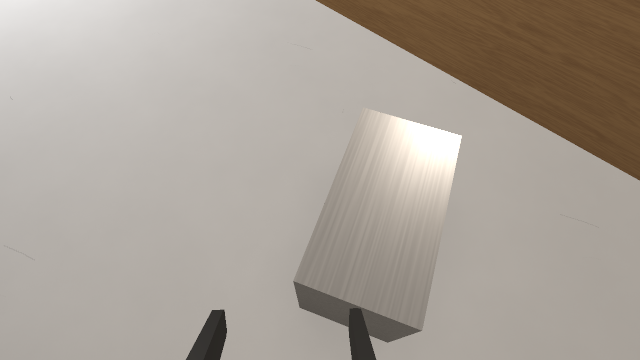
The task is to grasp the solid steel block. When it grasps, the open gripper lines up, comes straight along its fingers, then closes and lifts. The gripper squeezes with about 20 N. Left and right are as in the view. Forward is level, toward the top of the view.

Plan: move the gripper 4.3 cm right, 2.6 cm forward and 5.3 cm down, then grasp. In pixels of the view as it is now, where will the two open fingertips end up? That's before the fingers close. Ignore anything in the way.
(330, 281) and (414, 280)

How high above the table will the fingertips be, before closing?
3.3 cm

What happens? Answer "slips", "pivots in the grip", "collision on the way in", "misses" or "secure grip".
collision on the way in

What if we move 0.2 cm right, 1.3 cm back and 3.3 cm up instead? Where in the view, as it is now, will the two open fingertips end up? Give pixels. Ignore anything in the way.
(198, 356) and (367, 354)

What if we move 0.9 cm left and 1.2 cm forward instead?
(206, 286) and (324, 285)

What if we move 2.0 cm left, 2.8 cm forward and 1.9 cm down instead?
(200, 260) and (300, 259)
